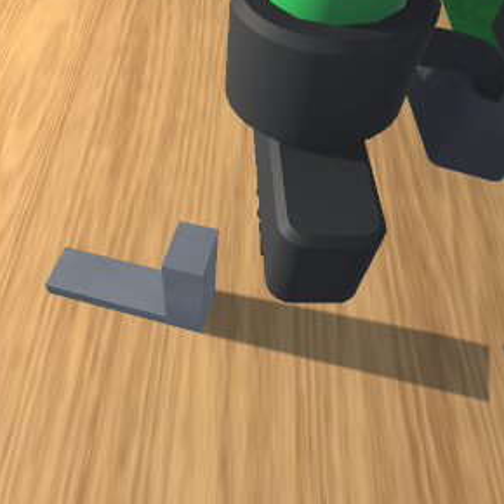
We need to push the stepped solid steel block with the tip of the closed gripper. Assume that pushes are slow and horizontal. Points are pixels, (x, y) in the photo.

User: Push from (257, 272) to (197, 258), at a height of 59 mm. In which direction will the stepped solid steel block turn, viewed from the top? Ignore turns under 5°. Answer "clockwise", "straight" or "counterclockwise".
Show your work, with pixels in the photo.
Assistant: In the photo, it goes mostly left.
The center of mass is at (161, 281). Projected to the push's height, it's at (158, 249).
The push's line passes through the center of mass.
Pushing left, through the center of mass, slides it with almost no turn.
Answer: straight
